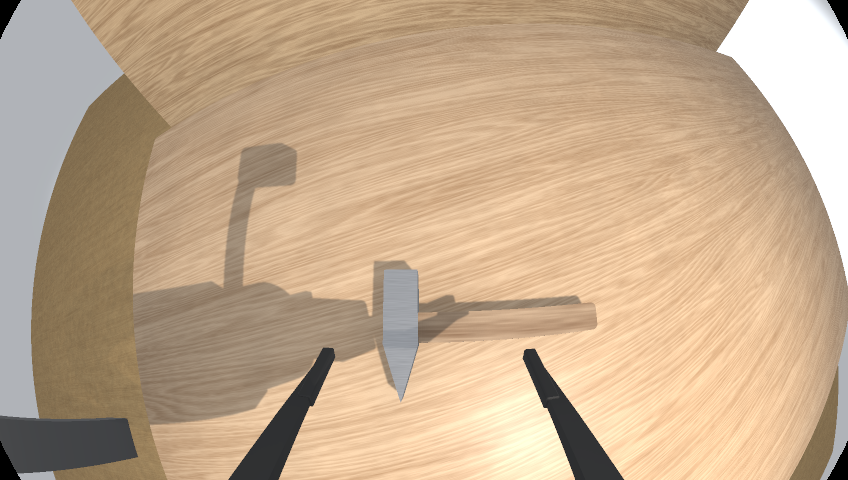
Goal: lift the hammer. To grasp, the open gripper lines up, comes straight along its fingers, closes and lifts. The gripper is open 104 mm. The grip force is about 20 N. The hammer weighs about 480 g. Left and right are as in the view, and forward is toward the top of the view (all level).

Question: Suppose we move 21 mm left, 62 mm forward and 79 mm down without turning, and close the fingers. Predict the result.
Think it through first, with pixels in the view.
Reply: Open fingertips: (343, 276) and (465, 277)
Their height above the table: 8 mm
Way in: clear.
The fingers overlap it by 24 mm from their tips.
Width at the pads: 26 mm
Once gripped, the pads press on it head-on.
Weight: about 480 g
Center of mass: (411, 324)
The pads can hold that.
Answer: It's held firmly, and lifts cleanly.
